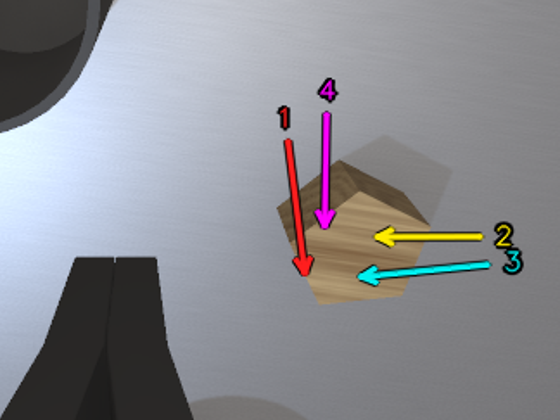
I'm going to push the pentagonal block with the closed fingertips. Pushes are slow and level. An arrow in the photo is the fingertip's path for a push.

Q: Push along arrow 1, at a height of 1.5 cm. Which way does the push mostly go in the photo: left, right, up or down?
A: down

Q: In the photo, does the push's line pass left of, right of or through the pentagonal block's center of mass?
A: Left of it

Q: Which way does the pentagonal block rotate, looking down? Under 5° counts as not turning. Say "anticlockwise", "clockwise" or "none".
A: anticlockwise
